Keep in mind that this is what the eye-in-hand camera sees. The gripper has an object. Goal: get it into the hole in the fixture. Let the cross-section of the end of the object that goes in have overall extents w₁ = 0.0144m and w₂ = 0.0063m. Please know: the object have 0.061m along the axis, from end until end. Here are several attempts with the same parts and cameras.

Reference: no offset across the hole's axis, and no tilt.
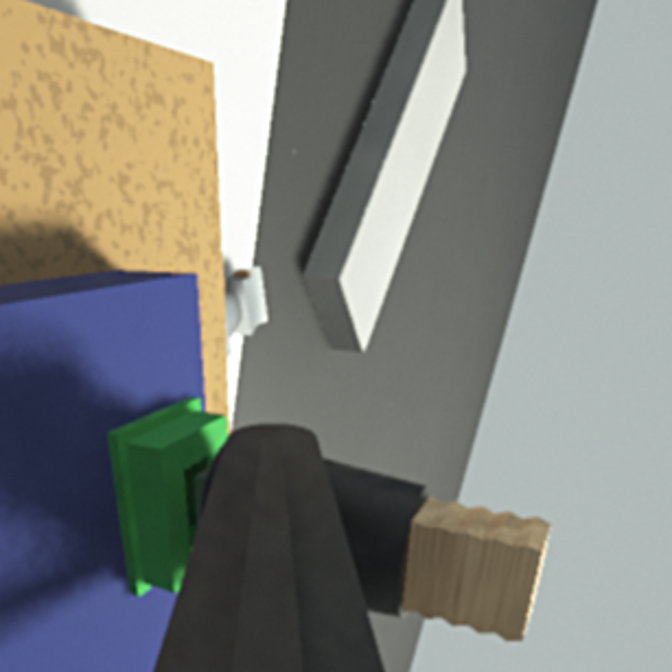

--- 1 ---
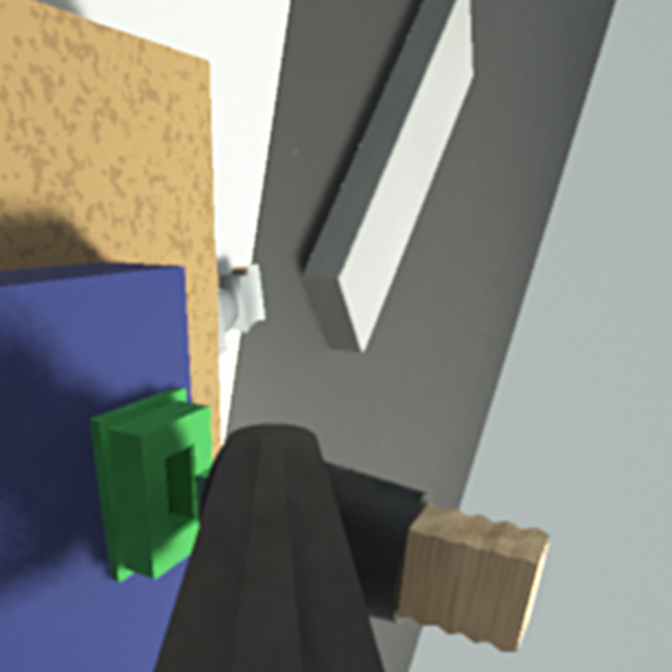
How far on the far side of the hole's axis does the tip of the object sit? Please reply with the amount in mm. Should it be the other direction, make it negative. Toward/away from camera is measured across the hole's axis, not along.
0.3
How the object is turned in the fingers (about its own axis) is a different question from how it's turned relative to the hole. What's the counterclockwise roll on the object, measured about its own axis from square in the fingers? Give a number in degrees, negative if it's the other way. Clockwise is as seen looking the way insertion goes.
1
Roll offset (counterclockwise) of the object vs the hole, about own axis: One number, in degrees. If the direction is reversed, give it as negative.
2
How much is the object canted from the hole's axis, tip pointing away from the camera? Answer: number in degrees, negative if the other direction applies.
0
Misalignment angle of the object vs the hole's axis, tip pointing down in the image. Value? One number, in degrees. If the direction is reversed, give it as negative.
-1

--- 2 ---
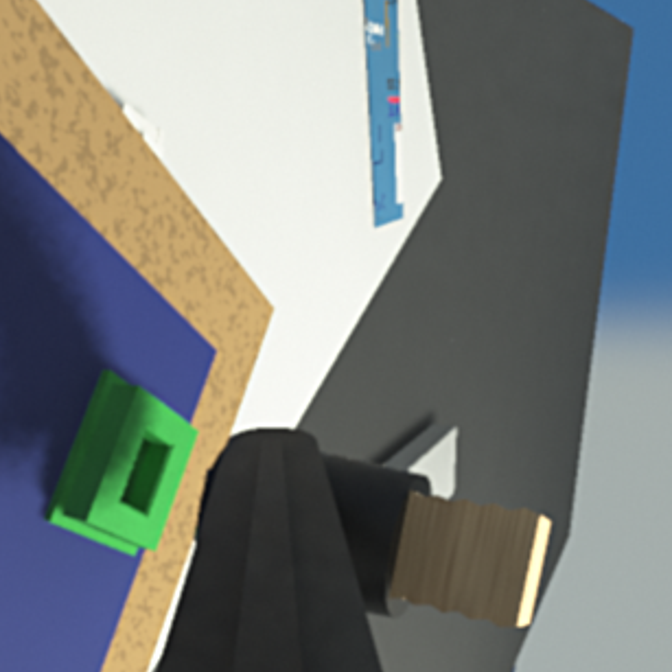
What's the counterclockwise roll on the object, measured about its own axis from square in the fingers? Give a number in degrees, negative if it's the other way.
-29
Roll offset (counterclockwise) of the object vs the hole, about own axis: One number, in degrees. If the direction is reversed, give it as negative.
13
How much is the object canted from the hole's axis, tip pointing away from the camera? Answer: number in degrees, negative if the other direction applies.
0
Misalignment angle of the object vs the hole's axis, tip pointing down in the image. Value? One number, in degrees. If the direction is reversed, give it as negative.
0

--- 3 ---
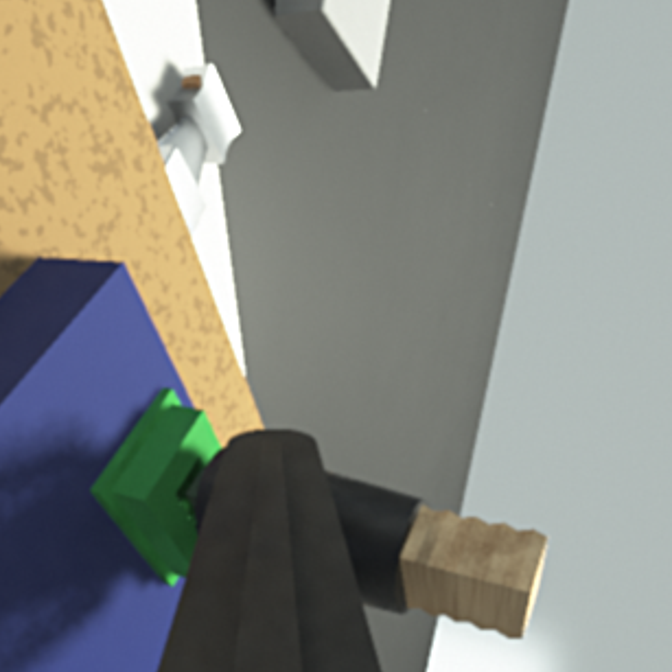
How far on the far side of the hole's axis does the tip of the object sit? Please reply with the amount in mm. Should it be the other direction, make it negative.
-0.1
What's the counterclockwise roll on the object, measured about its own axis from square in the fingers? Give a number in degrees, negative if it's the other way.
30
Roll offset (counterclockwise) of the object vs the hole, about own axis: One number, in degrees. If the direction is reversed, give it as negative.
0
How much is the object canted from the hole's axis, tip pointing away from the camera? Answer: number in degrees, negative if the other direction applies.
0
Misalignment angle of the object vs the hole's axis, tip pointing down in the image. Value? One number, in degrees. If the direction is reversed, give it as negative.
0

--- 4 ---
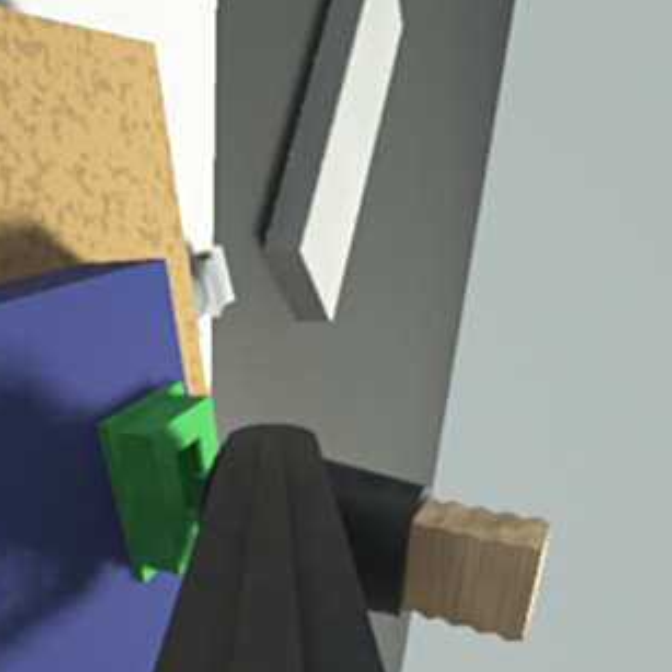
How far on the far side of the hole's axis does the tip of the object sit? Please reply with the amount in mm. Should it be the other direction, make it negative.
-1.8
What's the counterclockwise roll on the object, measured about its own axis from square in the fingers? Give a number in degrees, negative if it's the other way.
0
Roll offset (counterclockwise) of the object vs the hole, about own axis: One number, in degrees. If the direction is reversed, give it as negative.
-4
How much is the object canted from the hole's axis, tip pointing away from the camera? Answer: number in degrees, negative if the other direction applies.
2
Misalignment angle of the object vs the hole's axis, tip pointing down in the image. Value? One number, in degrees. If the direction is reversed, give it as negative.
-5

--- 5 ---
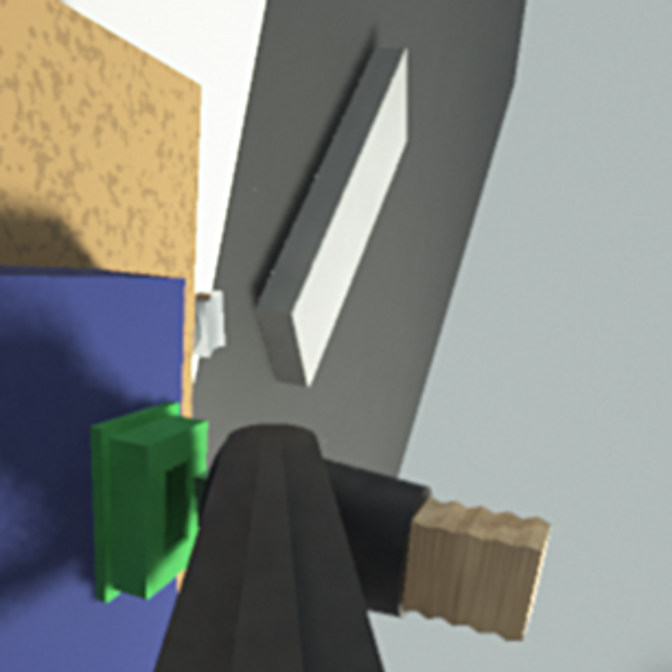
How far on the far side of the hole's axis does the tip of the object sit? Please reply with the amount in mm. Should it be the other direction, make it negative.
4.2
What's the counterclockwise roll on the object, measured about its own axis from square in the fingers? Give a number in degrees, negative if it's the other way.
0
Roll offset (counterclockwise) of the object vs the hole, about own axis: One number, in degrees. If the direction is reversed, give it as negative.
6
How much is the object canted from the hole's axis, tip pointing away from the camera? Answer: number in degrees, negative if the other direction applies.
7
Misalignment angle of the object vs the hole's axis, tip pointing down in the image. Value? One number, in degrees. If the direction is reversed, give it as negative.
0

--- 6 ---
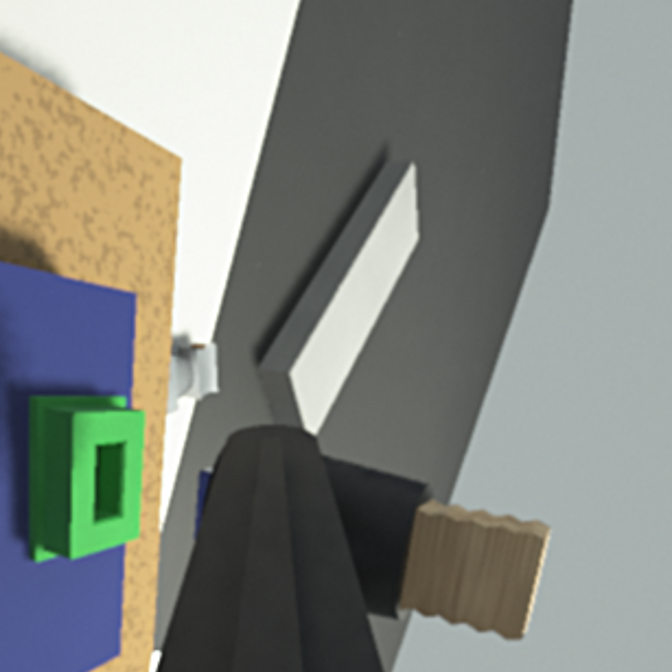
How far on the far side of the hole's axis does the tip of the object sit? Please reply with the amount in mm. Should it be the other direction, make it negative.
-0.4
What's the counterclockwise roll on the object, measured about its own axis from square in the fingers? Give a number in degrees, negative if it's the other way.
-14
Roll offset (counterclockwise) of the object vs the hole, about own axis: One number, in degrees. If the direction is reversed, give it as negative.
0
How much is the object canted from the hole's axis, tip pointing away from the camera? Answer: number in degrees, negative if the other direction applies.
0
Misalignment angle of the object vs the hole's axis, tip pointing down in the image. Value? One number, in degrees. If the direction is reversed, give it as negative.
0
